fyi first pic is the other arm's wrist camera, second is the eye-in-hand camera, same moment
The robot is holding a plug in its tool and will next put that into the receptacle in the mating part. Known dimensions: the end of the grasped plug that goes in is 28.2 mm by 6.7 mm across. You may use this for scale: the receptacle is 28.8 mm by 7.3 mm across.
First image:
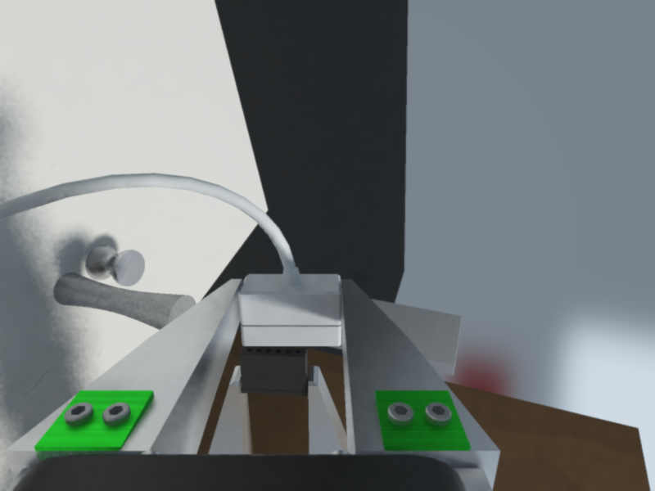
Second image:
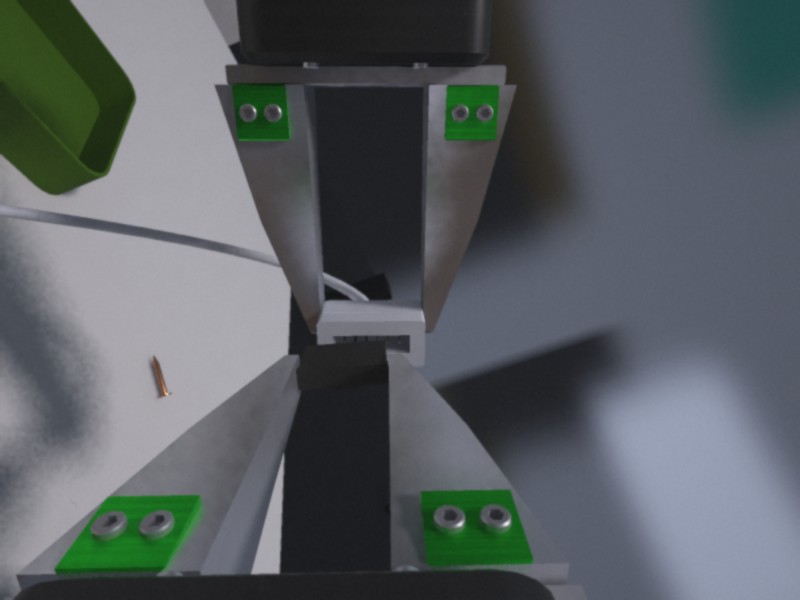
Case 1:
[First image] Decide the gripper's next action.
Twist the plug 3.9° clockwise, as seen from its back end. Move the plug 8.6 mm right. Then slide it straight in.

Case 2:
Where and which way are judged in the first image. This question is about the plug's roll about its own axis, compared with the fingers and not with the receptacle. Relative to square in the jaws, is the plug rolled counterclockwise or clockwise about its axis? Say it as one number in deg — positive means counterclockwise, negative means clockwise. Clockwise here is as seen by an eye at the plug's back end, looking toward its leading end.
3.9
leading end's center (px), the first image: (273, 350)
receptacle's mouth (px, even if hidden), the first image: (293, 333)
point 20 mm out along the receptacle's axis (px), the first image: (294, 373)
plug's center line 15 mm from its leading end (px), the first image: (275, 380)
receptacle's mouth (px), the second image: (371, 344)
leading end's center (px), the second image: (347, 350)
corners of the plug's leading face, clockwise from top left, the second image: (306, 345), (385, 339), (386, 356), (309, 362)
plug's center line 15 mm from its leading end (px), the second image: (344, 370)
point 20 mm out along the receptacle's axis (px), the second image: (370, 369)
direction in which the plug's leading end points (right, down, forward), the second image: [-0.03, -0.33, 0.94]
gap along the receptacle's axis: 7.7 mm
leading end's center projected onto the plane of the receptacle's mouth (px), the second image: (348, 342)
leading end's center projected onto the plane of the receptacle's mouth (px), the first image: (272, 335)

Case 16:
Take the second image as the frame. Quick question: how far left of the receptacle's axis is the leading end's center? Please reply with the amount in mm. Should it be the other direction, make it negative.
8.6
